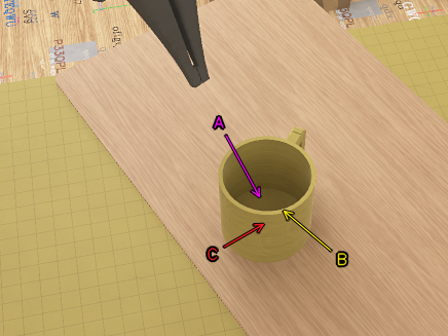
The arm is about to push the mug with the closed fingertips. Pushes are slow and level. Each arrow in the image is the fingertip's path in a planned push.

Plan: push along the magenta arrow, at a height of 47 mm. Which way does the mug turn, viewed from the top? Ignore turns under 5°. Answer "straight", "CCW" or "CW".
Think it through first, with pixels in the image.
The push goes from (226, 135) to (259, 196).
In the image, it goes mostly down.
The center of mass is at (269, 199). Projected to the push's height, it's at (269, 189).
The push's line passes left of the center of mass.
Pushing down, left of the center of mass, turns it counterclockwise.
Answer: CCW
